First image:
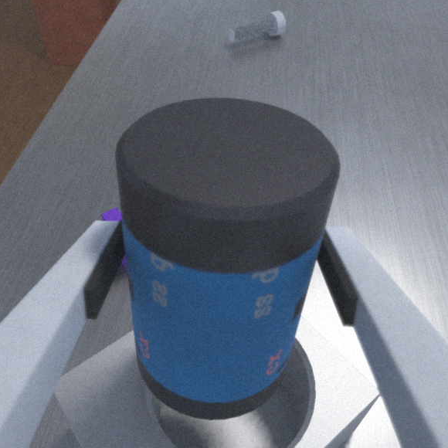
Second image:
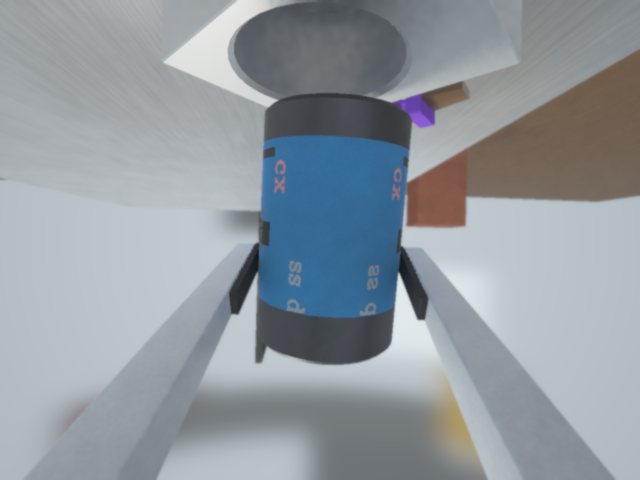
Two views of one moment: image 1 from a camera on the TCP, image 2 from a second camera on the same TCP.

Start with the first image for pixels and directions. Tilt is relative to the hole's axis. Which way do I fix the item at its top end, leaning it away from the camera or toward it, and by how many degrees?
Toward the camera, 7.8°
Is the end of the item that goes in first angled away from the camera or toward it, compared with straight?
toward
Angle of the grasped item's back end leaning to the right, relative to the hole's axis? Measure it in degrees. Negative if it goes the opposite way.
+2.1
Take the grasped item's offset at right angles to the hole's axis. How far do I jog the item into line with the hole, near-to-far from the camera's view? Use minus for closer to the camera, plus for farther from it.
-4 mm
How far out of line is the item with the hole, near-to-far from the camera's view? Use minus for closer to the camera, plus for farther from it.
+4 mm
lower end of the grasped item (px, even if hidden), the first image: (211, 349)
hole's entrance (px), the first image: (229, 378)
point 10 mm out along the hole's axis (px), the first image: (230, 367)
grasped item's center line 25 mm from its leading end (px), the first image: (215, 305)
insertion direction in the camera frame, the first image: [0.00, 0.68, 0.73]
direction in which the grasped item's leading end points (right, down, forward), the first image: [-0.04, 0.77, 0.64]
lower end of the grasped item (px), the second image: (338, 115)
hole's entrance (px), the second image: (320, 68)
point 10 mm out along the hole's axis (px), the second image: (319, 95)
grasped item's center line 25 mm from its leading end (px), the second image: (333, 181)
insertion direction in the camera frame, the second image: [0.03, -1.00, 0.02]
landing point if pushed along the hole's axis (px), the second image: (339, 75)
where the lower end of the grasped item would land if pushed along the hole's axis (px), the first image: (211, 367)
